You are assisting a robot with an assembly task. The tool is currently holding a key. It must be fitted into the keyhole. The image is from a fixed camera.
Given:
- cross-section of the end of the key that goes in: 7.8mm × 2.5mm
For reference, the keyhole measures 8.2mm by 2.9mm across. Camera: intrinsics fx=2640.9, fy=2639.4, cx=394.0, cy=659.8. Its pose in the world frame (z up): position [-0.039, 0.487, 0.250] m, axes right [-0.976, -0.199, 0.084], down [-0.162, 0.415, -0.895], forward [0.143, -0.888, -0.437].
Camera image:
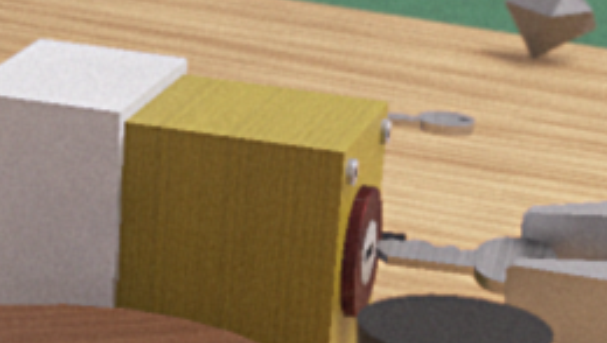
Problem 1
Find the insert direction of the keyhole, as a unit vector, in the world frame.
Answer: [1.00, 0.00, 0.00]
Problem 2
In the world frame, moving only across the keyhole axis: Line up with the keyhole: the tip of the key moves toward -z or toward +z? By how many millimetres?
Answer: 0.9 mm -z
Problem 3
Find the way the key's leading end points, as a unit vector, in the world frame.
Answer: [1.00, 0.04, 0.00]
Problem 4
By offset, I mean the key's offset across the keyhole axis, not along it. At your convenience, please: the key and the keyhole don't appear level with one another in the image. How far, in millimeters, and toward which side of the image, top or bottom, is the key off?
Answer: Toward the top, 1.1 mm
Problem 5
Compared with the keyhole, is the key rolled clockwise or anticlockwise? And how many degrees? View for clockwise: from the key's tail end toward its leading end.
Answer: Can't tell exactly from this view: probably between 12.0° anticlockwise and 42.0° anticlockwise. A closer look or another angle would help.
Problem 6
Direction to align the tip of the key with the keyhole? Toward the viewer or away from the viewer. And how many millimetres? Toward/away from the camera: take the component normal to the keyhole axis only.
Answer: Unclear from this view: somewhere between 8.0 mm toward and 4.0 mm away. A closer look or another angle would help.
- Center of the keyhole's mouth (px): [368, 252]
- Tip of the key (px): [376, 248]
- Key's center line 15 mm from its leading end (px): [444, 257]
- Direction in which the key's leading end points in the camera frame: [-0.98, -0.14, 0.11]
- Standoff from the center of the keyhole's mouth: 1.5 mm
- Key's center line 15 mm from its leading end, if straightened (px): [444, 258]
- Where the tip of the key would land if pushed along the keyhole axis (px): [369, 247]
